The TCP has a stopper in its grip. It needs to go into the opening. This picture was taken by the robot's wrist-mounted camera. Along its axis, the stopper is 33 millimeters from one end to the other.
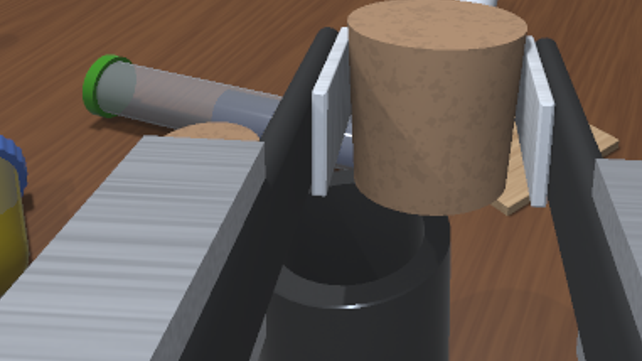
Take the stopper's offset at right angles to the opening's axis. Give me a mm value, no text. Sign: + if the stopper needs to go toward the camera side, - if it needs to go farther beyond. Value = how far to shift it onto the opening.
-6.5
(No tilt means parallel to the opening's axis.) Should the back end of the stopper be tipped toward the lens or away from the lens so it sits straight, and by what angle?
Toward the lens, 9°
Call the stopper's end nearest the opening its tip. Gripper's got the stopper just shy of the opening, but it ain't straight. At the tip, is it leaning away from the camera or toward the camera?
Toward
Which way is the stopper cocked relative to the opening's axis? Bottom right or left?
Left
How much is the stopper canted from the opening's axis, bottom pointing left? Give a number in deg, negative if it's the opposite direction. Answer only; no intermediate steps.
3
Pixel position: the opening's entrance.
[349, 230]
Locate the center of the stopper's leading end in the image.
[430, 176]
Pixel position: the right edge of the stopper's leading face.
[505, 177]
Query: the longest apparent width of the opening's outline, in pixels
152
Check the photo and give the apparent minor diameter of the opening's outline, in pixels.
101
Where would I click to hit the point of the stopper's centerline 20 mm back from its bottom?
[434, 85]
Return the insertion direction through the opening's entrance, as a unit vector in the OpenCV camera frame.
[0.00, 0.91, 0.40]
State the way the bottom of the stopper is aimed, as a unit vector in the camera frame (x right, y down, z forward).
[-0.04, 0.97, 0.25]
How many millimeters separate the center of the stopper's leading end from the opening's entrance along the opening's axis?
18.4 mm
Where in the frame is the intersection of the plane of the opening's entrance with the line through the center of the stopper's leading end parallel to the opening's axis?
[430, 247]
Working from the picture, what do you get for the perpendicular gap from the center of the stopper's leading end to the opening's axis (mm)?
18.7
